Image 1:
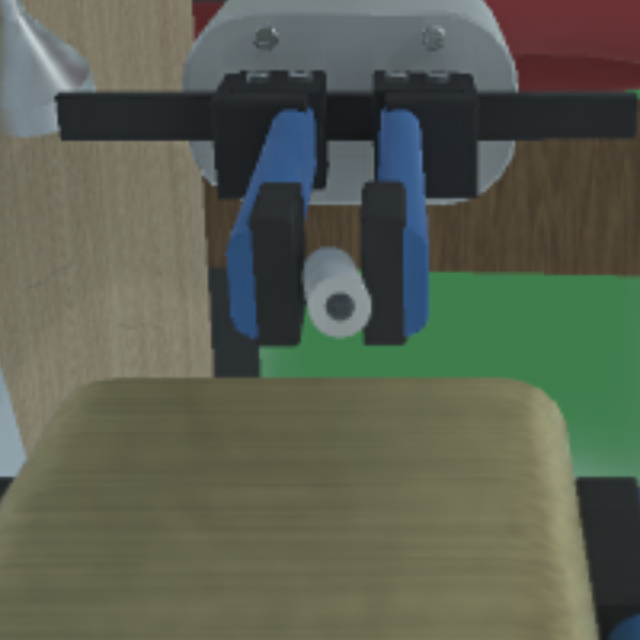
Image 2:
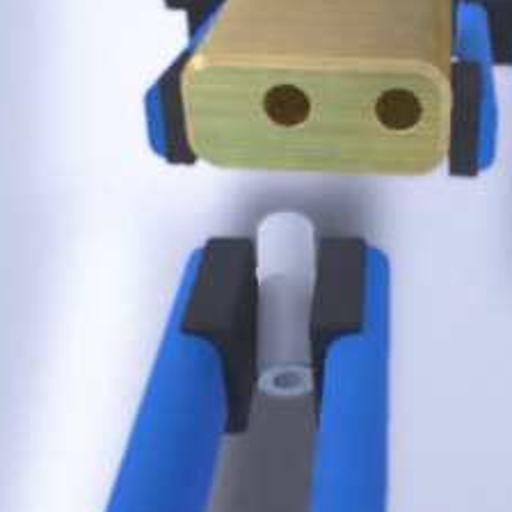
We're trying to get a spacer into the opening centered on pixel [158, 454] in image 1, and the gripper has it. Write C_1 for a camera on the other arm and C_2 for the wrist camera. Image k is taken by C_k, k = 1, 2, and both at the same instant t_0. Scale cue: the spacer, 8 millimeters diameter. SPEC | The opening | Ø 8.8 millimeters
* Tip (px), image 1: [340, 306]
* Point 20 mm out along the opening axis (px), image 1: [198, 361]
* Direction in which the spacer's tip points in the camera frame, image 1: [0.17, 0.22, -0.96]
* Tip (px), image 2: [285, 230]
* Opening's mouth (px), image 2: [398, 110]
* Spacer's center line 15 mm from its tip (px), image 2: [287, 314]
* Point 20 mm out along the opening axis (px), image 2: [391, 168]
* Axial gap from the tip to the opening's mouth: 36.7 mm
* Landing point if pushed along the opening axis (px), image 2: [319, 112]
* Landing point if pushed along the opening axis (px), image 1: [306, 462]

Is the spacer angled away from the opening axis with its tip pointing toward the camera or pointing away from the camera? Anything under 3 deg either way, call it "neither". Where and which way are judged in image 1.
Toward

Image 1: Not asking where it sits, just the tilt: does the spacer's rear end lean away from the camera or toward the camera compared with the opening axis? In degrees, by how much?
16.0 deg away

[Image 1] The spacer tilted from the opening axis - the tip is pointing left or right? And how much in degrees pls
4.4 deg right

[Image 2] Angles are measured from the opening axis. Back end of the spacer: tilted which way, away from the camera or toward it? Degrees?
Away from the camera, 11.7°
